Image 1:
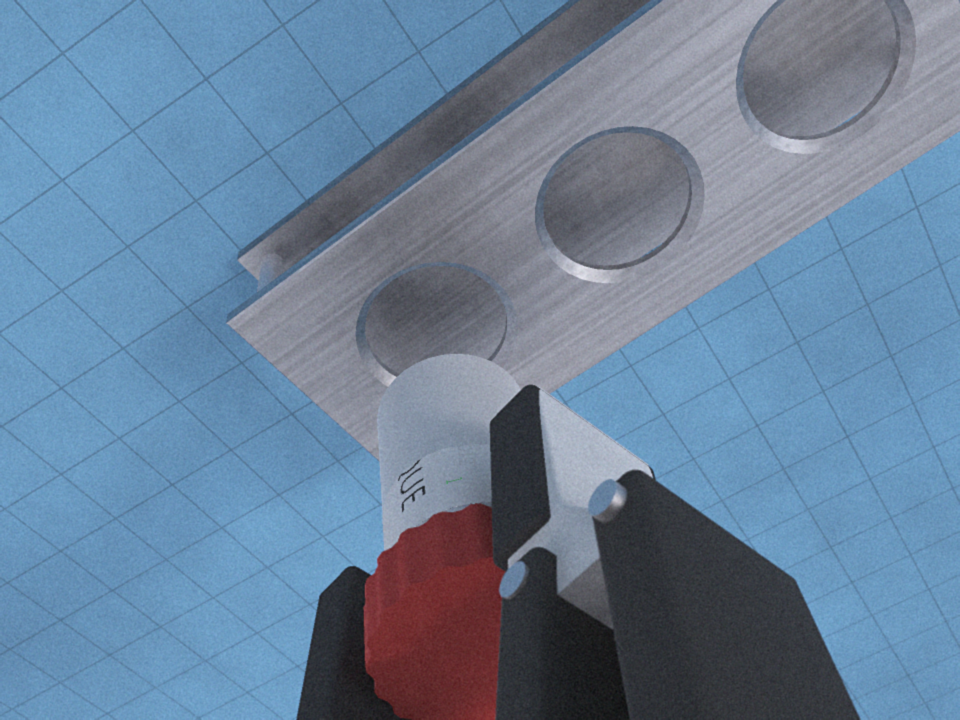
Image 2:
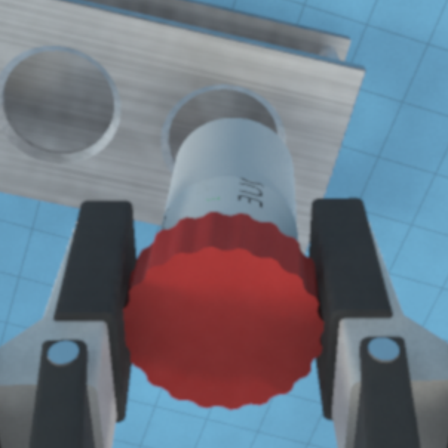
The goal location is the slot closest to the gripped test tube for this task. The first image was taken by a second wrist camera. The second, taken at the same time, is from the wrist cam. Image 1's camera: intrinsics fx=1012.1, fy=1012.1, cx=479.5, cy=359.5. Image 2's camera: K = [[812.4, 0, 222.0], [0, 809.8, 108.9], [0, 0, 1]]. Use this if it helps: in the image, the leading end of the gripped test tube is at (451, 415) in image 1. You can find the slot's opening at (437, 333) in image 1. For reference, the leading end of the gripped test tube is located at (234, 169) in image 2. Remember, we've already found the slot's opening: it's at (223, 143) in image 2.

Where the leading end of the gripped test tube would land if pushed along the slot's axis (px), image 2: (232, 131)
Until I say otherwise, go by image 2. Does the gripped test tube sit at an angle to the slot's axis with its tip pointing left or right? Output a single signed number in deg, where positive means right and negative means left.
3
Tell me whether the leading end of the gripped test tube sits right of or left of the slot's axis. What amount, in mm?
2.7 mm right
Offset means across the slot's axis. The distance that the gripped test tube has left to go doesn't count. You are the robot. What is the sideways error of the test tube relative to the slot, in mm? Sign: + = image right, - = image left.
+2.7 mm
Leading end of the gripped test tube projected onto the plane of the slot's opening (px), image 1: (442, 349)
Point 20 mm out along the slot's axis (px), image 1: (445, 389)
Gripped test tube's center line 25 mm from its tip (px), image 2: (230, 224)
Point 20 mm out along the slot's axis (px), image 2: (223, 176)
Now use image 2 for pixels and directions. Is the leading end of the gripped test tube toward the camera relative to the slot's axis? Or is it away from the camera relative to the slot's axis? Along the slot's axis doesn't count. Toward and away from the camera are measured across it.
Toward
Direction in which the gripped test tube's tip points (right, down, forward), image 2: [0.05, -0.41, 0.91]
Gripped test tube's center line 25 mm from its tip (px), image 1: (465, 496)
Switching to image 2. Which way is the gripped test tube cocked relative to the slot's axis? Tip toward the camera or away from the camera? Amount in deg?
2 degrees toward
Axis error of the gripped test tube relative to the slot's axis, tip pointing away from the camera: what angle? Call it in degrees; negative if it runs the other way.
-2
